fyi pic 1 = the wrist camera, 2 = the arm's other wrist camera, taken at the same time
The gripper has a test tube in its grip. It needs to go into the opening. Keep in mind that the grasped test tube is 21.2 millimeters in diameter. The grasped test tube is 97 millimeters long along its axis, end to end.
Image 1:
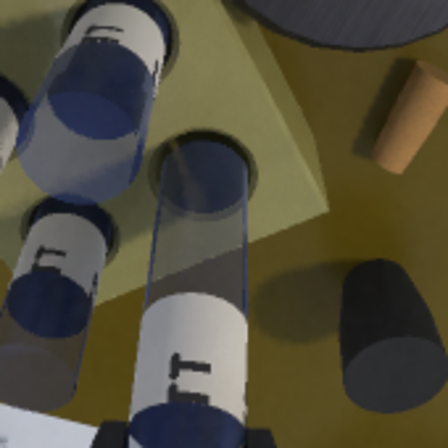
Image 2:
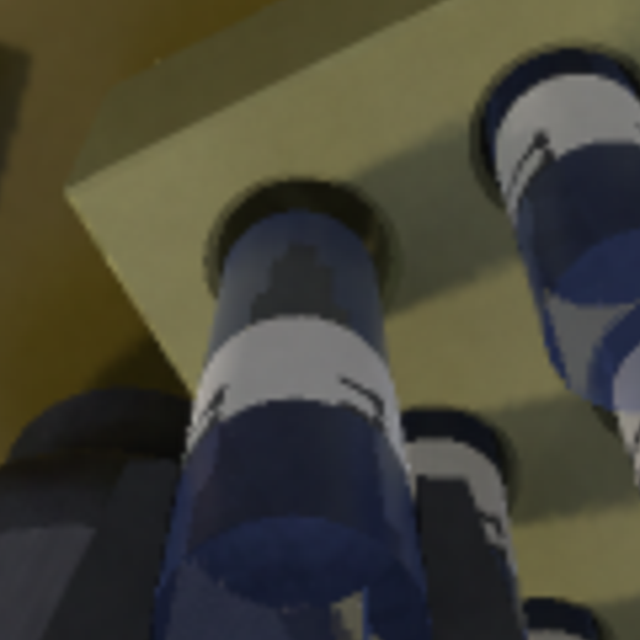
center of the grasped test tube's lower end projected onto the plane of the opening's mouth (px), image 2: (299, 278)
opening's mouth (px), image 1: (202, 176)
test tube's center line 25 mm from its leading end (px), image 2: (298, 341)
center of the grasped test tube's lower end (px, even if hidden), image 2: (299, 284)
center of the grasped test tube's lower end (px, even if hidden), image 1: (204, 172)
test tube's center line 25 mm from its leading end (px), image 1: (199, 244)
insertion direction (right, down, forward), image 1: [0.05, -0.63, 0.78]
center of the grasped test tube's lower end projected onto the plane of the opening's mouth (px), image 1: (204, 168)
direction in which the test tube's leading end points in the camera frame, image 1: [0.06, -0.75, 0.66]

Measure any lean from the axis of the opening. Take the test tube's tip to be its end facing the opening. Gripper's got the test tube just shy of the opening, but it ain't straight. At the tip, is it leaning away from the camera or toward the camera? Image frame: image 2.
Away
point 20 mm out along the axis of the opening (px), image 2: (300, 332)
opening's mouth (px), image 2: (303, 264)

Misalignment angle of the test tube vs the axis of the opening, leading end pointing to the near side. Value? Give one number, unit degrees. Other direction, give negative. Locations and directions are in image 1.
10

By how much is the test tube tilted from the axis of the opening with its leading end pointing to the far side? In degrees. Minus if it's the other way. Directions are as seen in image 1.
-10

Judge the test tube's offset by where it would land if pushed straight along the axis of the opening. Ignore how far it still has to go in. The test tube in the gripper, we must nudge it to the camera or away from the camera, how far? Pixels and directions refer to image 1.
Away from the camera, 2.2 mm.

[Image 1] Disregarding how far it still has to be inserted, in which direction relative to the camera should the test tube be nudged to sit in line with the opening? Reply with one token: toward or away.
away
